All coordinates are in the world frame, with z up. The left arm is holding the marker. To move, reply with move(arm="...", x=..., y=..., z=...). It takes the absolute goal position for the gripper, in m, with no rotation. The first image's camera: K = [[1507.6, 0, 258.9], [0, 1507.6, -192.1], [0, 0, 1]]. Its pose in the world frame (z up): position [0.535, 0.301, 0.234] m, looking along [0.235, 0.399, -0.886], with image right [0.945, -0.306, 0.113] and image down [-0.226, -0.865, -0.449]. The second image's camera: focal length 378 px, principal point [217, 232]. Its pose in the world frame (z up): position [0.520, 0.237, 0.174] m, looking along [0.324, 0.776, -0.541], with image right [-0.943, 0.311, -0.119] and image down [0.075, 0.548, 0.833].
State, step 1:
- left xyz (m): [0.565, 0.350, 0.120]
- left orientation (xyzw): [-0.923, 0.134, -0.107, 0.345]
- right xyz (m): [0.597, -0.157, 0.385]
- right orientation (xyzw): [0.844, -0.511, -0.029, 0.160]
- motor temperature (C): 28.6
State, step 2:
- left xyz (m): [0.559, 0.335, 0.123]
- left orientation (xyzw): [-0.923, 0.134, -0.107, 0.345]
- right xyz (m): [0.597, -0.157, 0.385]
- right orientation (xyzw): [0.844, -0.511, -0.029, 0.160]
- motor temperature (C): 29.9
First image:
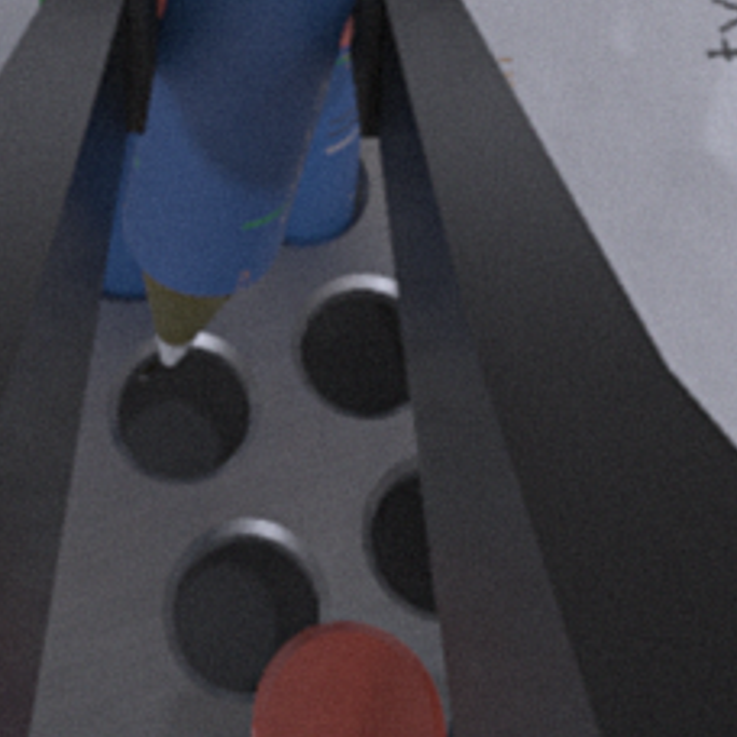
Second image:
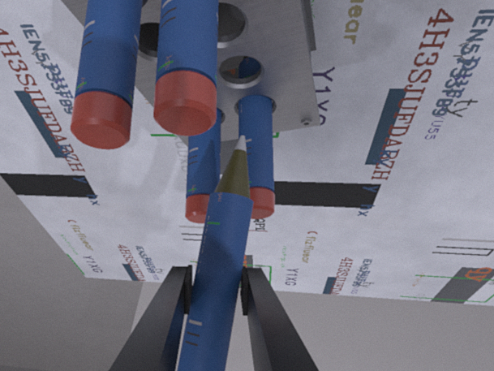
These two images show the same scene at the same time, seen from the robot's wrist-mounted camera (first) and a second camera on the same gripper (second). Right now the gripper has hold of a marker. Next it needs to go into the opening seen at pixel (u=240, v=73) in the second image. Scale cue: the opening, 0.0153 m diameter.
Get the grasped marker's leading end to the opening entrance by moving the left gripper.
move(arm="left", x=0.562, y=0.333, z=0.092)

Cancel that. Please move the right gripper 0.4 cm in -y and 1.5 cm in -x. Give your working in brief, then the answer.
Now at [0.597, -0.157, 0.385]
Move by [-0.015, -0.004, 0.000]
x: 0.597 - 0.015 = 0.582
y: -0.157 - 0.004 = -0.161
z: 0.385 + 0.000 = 0.385
So: move(arm="right", x=0.582, y=-0.161, z=0.385)
